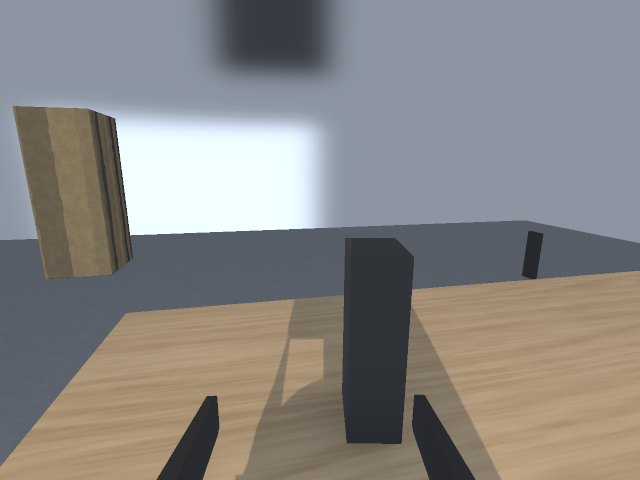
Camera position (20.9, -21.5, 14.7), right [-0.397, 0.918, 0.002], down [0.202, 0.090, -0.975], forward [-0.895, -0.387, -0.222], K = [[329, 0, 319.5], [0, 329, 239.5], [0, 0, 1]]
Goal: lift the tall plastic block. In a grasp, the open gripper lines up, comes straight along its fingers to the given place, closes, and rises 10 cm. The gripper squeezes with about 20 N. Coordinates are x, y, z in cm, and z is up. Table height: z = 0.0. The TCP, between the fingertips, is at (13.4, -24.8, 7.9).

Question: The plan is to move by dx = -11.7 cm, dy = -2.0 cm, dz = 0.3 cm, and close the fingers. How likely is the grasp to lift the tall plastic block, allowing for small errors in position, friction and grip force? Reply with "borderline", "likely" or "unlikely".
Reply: likely

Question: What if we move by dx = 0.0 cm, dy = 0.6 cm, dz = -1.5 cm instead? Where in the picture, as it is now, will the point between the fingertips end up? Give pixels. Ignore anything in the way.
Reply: (334, 459)

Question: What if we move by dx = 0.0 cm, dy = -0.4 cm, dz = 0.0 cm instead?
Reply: (304, 406)

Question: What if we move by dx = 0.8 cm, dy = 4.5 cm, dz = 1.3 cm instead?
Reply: (498, 447)

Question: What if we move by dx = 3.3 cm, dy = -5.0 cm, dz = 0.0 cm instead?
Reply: (86, 439)
